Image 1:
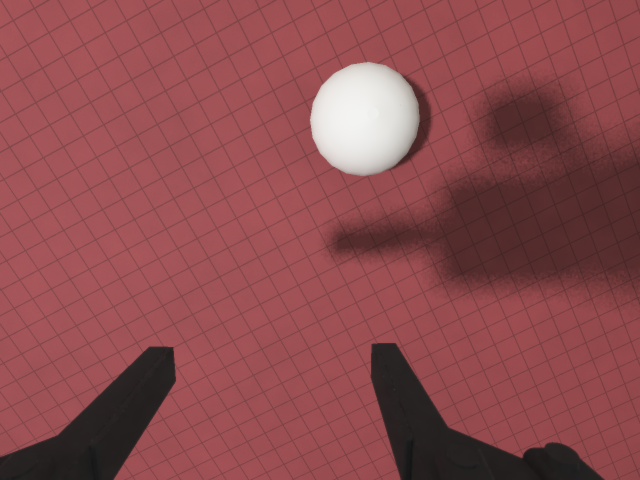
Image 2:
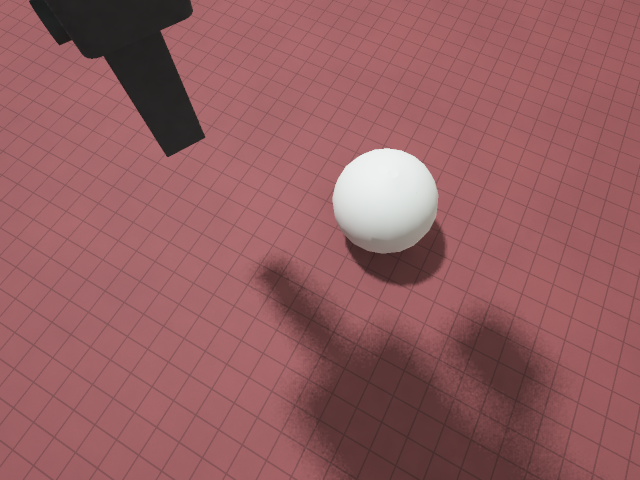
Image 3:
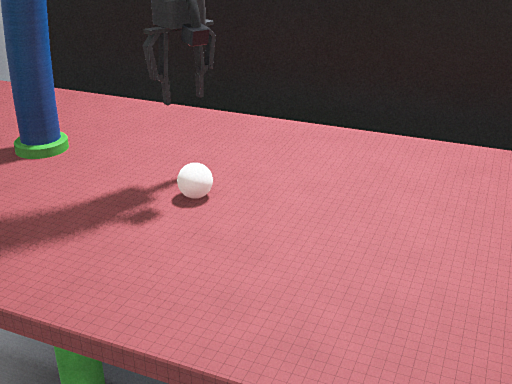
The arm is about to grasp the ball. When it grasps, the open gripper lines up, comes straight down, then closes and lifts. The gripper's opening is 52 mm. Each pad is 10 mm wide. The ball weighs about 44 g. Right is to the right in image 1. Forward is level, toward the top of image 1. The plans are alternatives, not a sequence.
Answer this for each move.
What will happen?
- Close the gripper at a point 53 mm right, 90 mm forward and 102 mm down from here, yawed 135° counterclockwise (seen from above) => It slips out as the fingers close.
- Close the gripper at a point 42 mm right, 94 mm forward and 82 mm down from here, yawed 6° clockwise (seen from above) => It slips out as the fingers close.
